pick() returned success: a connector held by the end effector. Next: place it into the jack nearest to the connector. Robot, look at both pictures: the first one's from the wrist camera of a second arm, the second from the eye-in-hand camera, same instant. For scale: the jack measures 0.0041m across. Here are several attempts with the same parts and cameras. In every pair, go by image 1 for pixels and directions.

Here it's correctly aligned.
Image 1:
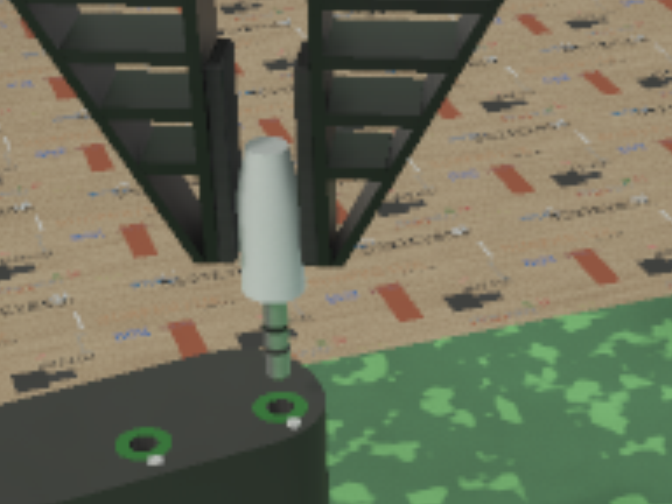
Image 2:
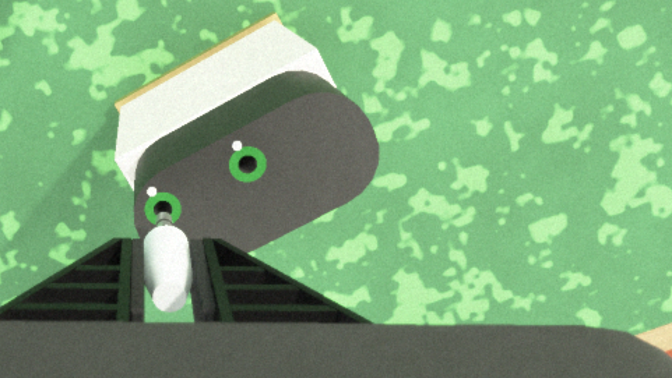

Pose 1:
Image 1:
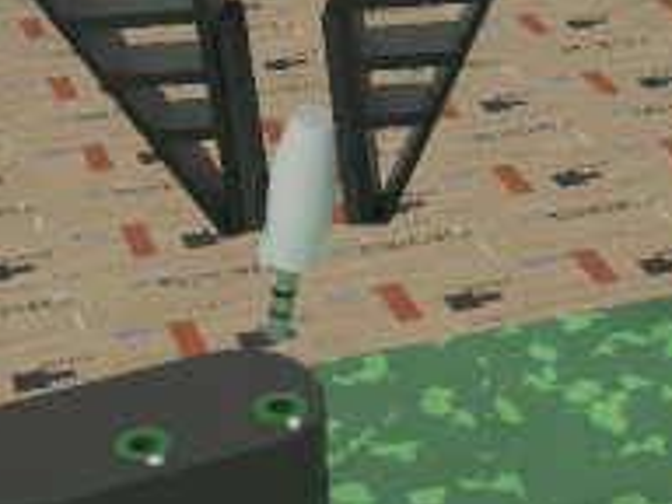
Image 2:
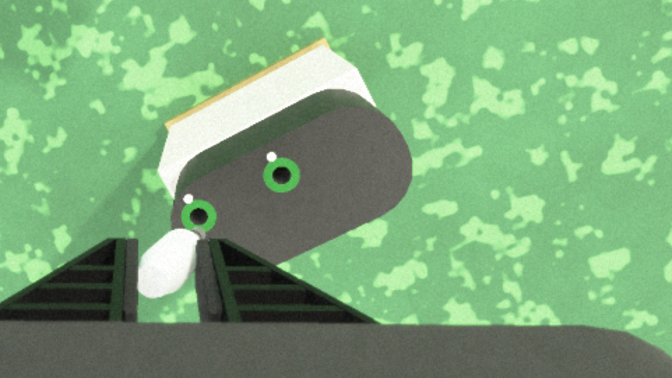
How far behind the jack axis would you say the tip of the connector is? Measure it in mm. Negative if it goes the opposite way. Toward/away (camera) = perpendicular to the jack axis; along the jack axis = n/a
0
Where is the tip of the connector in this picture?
[275, 335]
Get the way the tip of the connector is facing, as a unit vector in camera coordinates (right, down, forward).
[-0.20, 0.67, 0.72]

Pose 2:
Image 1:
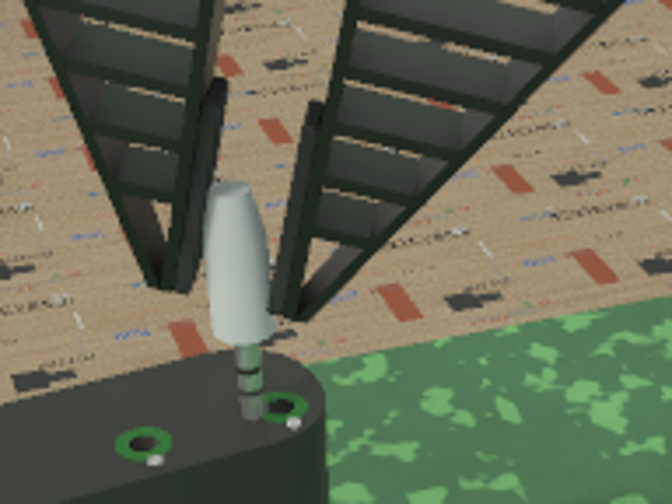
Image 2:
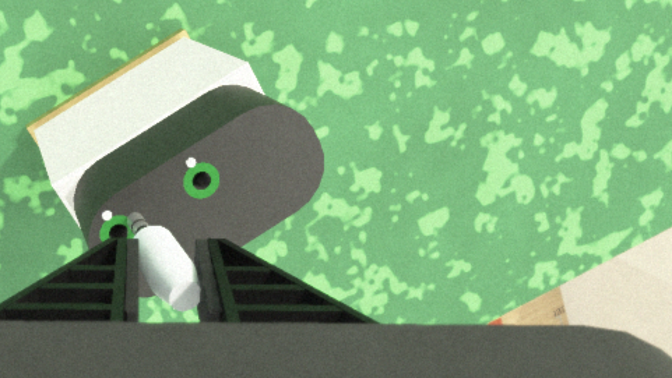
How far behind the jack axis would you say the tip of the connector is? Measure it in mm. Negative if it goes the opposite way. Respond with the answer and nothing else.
-2
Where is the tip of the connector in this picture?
[254, 416]
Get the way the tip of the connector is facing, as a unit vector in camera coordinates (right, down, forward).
[0.04, 0.79, 0.61]

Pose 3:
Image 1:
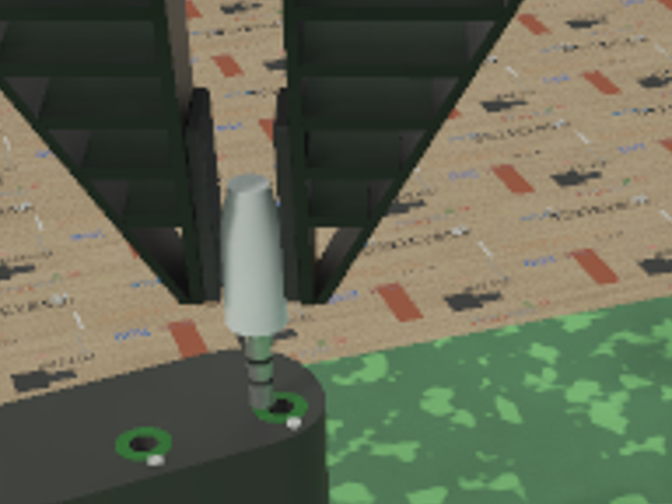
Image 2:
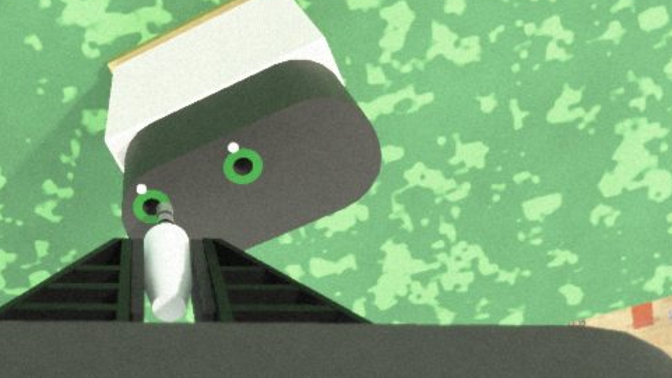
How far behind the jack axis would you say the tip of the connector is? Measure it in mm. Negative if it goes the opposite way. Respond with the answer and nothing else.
0
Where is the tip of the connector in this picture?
[262, 405]
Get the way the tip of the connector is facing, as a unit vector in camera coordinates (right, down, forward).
[0.00, 0.77, 0.64]
